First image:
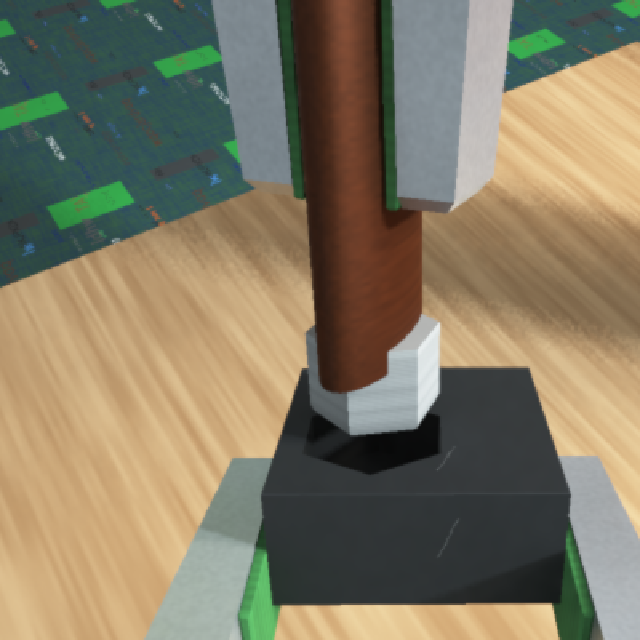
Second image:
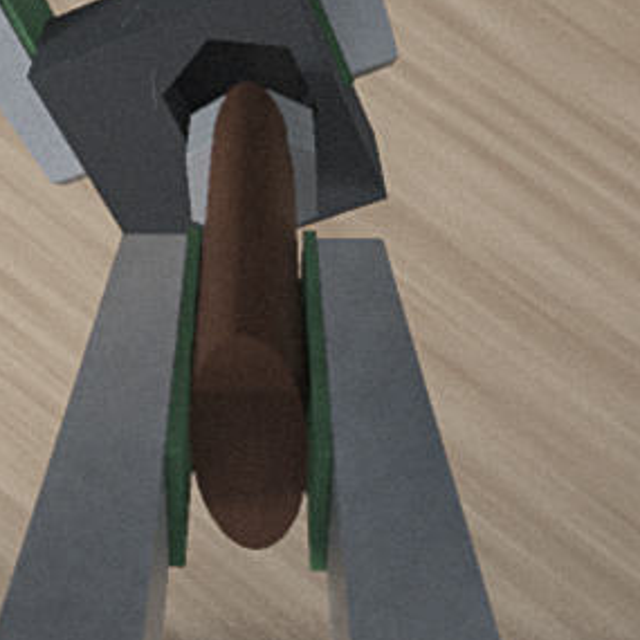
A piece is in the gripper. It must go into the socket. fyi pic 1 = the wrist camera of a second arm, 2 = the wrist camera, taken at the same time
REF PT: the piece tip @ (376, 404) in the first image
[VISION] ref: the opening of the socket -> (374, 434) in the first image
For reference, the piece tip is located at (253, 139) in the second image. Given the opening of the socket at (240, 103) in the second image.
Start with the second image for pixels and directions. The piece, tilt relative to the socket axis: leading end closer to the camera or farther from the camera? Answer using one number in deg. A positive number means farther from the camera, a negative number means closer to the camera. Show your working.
If it were straight, the piece would be seen about 33° from end-on
It's seen about 30° from end-on
Its tail end leans 33 - 30 = 3° closer to the camera, so its leading end points farther from the camera
Final answer: 3
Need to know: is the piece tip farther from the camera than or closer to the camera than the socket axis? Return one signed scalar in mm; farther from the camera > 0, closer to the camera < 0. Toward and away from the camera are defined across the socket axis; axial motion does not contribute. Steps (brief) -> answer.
The second image: leading end at (253, 139), socket at (240, 103)
The first image: leading end at (376, 404), socket at (374, 434)
Let g be the gap along the axis, d the offset away from the second image's camera, and s the offset to the right in the second image
s ≈ 1.6 mm
In the second image it looks 4.5 mm out along the axis: 0.51 g + 0.86 d - 0.01 s = 4.5
In the first image it looks 3.9 mm out along the axis: 0.88 g + 0.43 d + 0.21 s = 3.9
Solving: g = 2.1 mm, d = 4.0 mm
Final answer: 4.0
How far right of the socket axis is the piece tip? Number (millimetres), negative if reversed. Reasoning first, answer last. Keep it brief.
Leading end at (253, 139), socket at (240, 103)
Gap along the axis ≈ 2.1 mm
Pushed straight in, it lands at (253, 130)
Its miss has a component of 12.4 px right
Scale that way ≈ 7.9 px/mm
Offset = 12.4 / 7.9 = 1.6 mm
Final answer: 1.6
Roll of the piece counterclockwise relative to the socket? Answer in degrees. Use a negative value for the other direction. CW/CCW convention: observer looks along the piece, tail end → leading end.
-20
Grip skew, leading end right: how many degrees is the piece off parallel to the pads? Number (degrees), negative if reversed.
0
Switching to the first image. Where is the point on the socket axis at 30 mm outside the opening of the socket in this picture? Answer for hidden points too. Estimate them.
(367, 200)
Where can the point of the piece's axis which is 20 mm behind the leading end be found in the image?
(371, 261)
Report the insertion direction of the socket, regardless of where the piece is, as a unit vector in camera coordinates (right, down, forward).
[0.00, 0.90, 0.43]
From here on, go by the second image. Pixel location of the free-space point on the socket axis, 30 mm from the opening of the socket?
(241, 253)
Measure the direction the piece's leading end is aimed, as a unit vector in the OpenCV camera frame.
[0.04, -0.49, 0.87]
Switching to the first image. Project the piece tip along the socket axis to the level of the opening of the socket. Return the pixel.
(376, 418)
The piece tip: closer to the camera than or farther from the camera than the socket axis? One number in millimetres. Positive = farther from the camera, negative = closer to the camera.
4.3
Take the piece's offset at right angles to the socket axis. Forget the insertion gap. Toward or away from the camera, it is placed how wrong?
Too far away from the camera
